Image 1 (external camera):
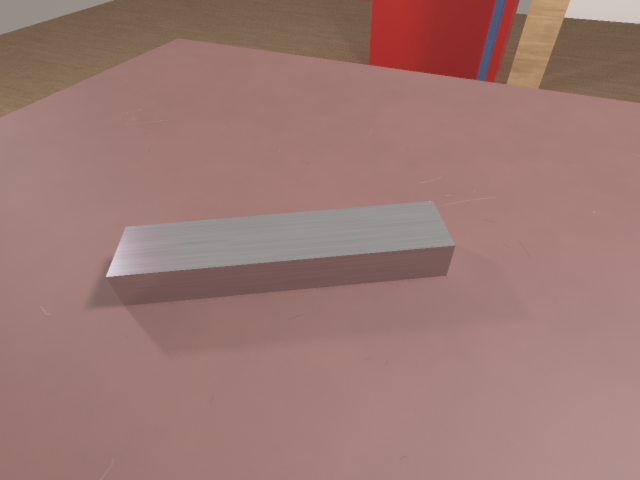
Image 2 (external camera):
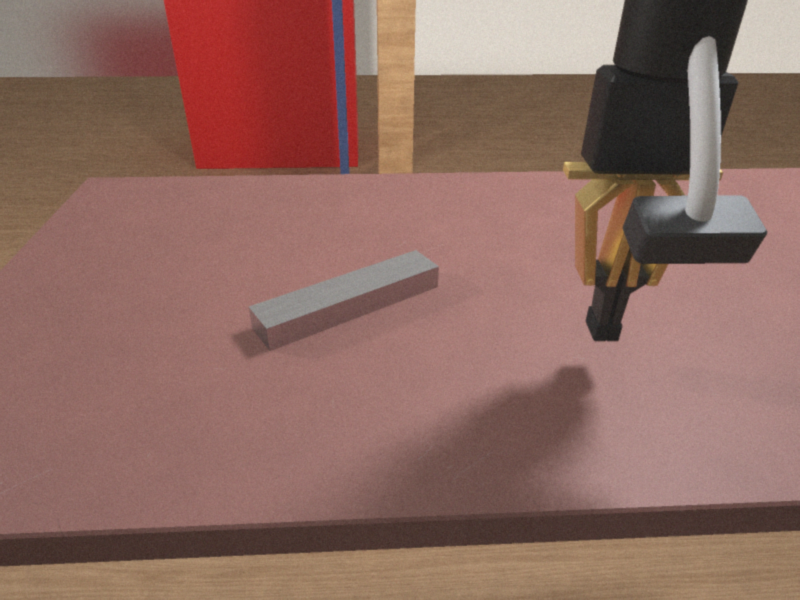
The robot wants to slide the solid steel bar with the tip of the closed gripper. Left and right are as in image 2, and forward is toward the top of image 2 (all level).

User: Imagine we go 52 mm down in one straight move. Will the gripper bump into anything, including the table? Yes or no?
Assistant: Yes
